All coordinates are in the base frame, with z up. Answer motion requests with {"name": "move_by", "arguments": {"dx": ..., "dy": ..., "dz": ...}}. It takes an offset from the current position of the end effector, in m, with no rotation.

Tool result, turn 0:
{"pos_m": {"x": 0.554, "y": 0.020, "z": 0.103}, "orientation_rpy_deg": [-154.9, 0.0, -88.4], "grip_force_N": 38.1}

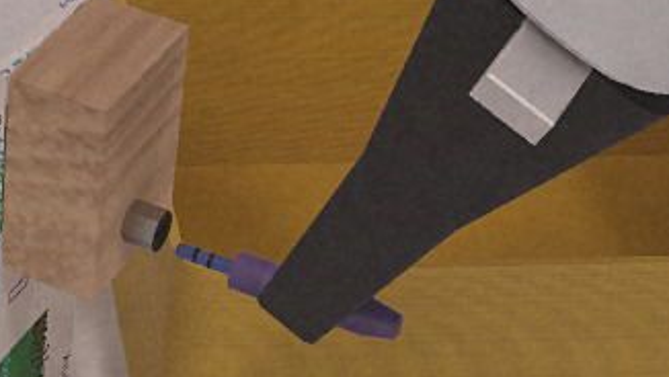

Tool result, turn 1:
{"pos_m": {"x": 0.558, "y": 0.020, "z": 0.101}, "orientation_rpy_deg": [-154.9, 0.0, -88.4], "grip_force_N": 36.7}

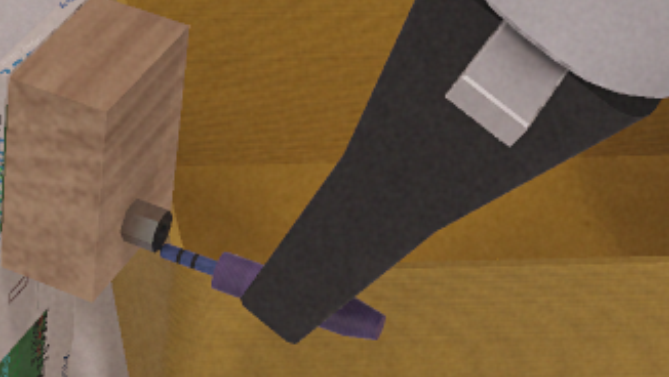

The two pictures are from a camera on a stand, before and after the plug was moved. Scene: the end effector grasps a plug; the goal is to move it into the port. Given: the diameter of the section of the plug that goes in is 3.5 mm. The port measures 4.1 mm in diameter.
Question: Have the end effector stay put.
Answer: {"name": "move_by", "arguments": {"dx": 0.000, "dy": 0.000, "dz": 0.000}}

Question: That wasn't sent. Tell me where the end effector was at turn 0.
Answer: {"x": 0.554, "y": 0.020, "z": 0.103}
